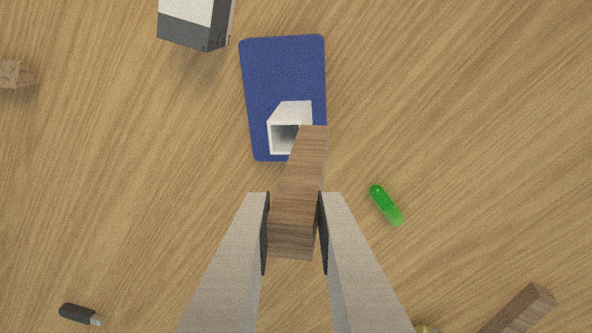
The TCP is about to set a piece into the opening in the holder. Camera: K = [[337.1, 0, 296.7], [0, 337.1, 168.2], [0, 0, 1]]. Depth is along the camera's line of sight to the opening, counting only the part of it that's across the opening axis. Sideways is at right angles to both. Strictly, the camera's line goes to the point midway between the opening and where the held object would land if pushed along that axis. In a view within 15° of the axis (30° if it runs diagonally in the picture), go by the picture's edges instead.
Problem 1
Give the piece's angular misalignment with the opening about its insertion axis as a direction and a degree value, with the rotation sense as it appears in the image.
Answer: clockwise 4 deg

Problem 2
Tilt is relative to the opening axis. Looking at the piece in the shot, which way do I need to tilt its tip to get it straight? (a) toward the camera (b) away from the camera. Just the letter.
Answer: b

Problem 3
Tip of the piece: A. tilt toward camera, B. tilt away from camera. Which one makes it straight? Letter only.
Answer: B

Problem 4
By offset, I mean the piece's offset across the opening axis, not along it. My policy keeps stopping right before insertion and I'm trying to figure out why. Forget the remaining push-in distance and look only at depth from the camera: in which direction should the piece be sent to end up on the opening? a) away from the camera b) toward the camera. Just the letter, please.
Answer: a

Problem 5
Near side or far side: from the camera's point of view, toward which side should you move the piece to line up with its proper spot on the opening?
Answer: Far side

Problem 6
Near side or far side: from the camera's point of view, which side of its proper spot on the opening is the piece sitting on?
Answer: Near side

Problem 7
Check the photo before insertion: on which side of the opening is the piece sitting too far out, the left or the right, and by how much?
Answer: The right, 14.9 mm

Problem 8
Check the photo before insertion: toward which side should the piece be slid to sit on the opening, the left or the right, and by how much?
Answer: The left, 14.9 mm

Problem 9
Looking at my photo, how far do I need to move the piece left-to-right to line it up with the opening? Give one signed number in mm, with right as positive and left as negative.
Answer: -14.9 mm
